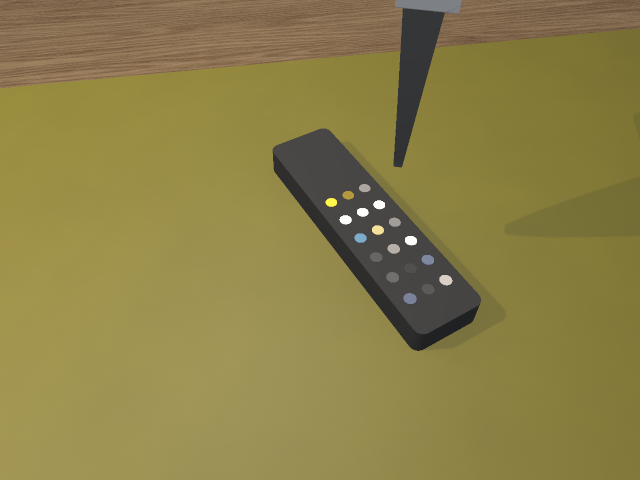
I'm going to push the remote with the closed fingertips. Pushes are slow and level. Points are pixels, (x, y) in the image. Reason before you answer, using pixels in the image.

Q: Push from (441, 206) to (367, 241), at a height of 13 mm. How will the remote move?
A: Center of mass: (365, 226)
Looking along the push, its line passes 13 mm left of the center of mass.
Pushing on the left turns it clockwise.
Answer: It slides, and turns clockwise by about 20° (seen from above).
